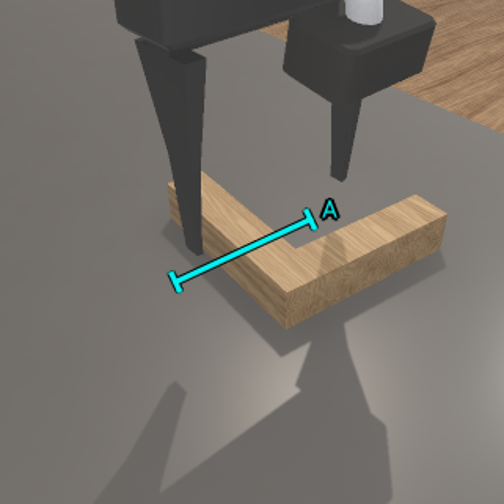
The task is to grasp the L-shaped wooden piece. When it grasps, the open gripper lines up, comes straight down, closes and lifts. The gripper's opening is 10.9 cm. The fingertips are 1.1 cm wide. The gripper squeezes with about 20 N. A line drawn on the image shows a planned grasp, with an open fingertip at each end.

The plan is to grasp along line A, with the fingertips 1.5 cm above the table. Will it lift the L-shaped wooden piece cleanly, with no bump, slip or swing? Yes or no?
Yes
